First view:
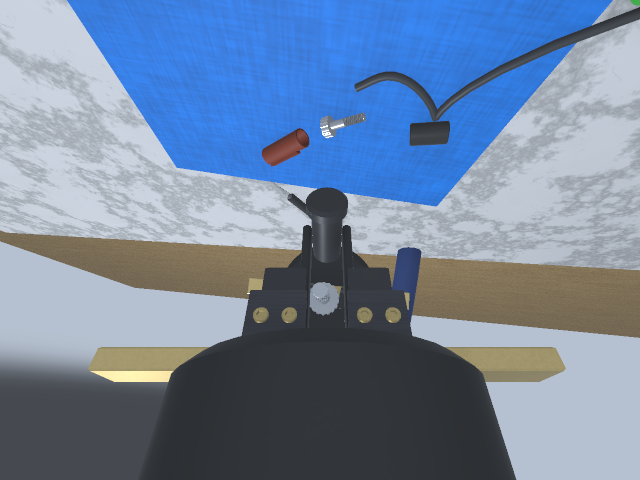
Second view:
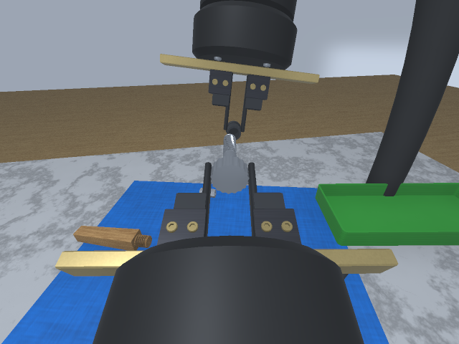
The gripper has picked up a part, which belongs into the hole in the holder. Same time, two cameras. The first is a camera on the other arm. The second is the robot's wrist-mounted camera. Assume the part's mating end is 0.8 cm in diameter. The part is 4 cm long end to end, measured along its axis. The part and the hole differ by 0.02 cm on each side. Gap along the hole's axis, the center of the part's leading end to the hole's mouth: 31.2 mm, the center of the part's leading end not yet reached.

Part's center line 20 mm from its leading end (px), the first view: (322, 295)
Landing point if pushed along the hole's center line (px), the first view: (318, 253)
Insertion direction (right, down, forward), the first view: [0.00, -0.63, -0.78]
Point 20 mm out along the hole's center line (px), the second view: (234, 137)
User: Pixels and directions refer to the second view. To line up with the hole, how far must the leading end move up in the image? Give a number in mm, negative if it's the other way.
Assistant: -1.3
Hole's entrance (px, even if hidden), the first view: (326, 251)
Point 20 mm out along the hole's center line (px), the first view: (326, 276)
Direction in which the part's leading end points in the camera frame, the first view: [-0.04, -0.32, -0.95]
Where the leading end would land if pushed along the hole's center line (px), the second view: (229, 131)
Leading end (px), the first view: (319, 289)
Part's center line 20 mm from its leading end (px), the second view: (229, 156)
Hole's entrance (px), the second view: (234, 133)
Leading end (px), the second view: (229, 138)
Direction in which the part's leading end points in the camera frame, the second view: [-0.02, -0.62, 0.78]
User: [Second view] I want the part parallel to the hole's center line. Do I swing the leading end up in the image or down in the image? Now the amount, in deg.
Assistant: Down, 20.2 degrees
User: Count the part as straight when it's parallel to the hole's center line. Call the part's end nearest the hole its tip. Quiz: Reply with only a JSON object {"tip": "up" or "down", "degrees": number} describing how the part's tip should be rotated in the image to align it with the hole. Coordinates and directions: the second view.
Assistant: {"tip": "down", "degrees": 20.2}
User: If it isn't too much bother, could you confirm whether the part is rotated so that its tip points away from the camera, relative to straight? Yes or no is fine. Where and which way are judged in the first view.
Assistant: No
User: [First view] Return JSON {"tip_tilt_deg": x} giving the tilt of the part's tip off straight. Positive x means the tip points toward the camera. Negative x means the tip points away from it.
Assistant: {"tip_tilt_deg": 20.0}
